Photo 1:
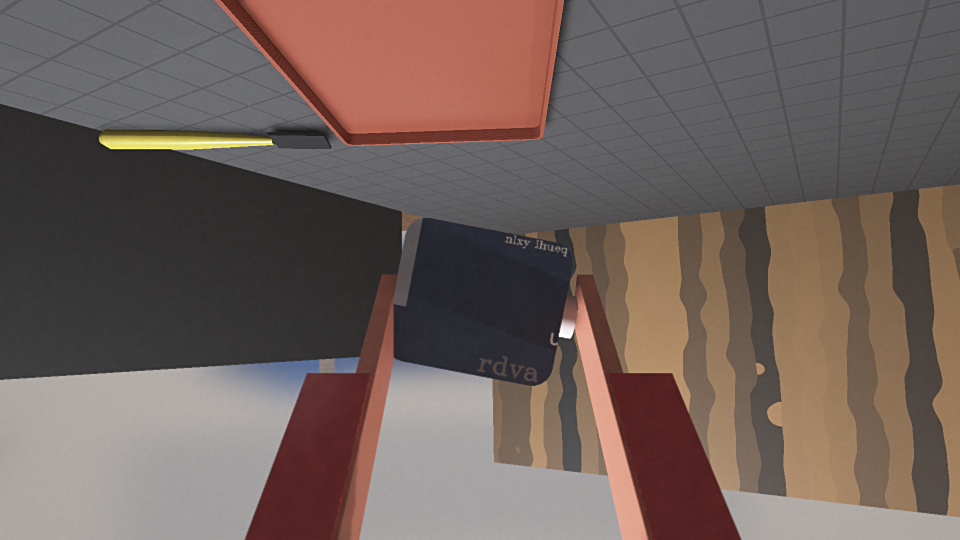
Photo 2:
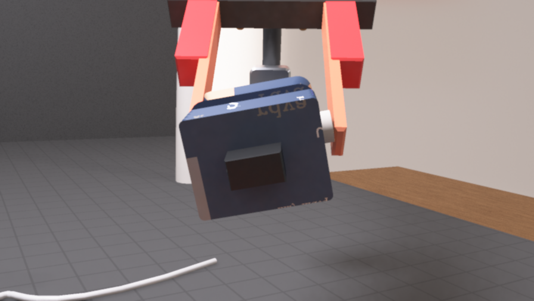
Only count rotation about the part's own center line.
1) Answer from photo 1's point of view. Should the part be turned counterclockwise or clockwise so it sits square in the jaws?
Counterclockwise
